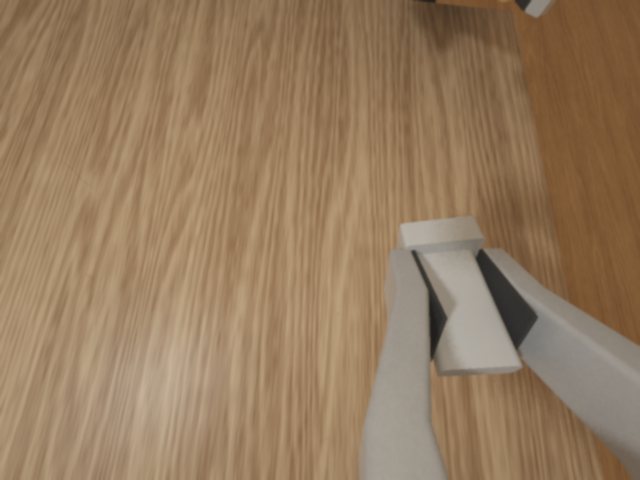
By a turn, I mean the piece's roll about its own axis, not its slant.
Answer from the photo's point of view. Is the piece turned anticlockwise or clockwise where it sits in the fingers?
anticlockwise

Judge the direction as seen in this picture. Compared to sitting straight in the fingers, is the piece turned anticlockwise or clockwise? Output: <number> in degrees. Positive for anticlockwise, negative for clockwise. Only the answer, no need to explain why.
8

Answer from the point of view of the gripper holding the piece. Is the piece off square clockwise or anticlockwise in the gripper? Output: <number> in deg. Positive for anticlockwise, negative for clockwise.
8
